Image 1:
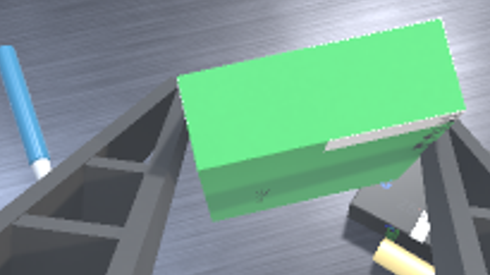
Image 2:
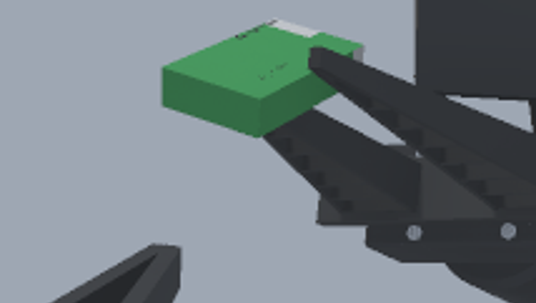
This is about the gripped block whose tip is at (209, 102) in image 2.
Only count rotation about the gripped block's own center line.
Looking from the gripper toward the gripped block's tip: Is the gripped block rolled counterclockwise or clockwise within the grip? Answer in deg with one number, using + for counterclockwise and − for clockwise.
+21
